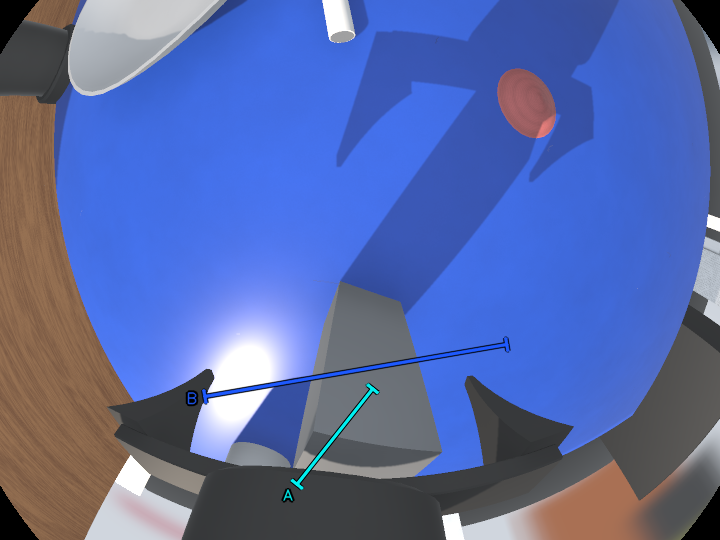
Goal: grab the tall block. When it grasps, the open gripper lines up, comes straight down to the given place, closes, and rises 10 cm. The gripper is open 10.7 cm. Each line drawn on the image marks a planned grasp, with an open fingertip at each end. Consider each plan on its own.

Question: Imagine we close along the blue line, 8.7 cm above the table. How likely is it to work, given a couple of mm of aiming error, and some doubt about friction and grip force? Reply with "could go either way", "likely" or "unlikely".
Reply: unlikely

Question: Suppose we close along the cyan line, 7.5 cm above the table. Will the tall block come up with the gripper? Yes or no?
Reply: No
